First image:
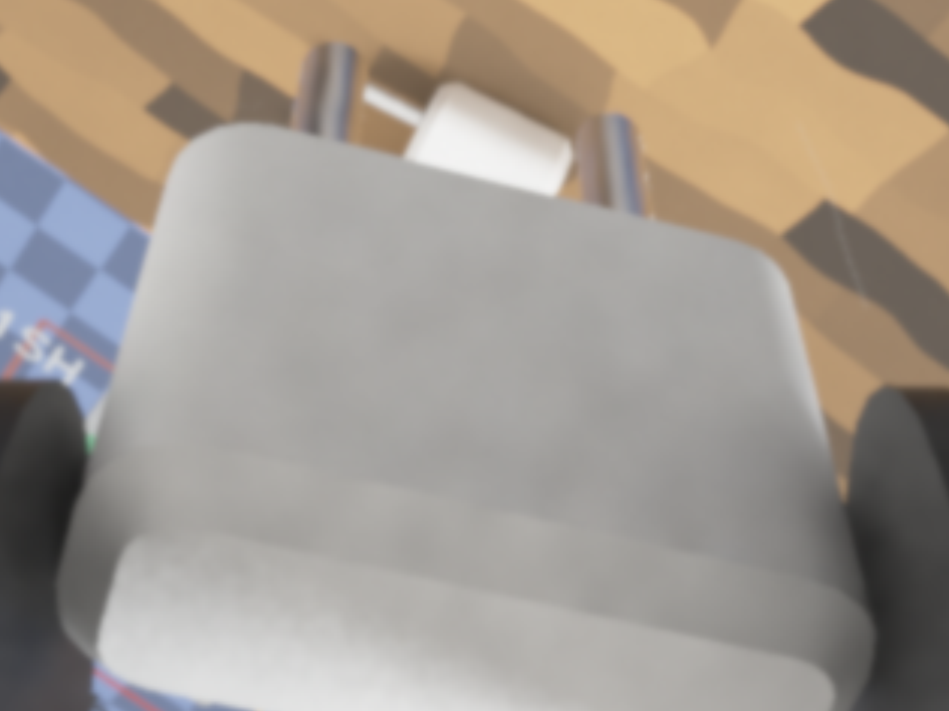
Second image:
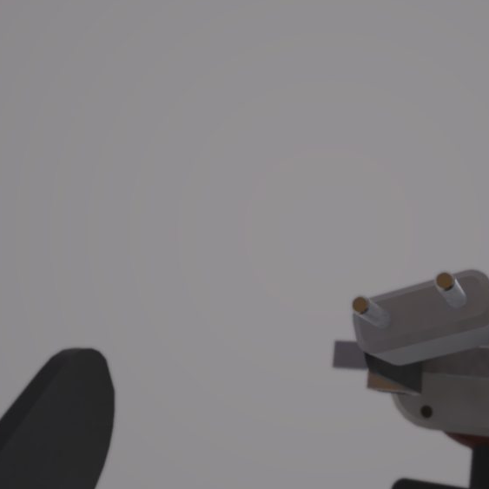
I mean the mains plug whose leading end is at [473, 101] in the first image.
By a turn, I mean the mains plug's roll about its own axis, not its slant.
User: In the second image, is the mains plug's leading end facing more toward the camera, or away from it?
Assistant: toward

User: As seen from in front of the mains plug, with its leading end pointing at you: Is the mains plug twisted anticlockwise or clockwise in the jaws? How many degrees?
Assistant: anticlockwise, 16°

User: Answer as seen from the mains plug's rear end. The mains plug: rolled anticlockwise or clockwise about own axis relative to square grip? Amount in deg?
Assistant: clockwise, 16°
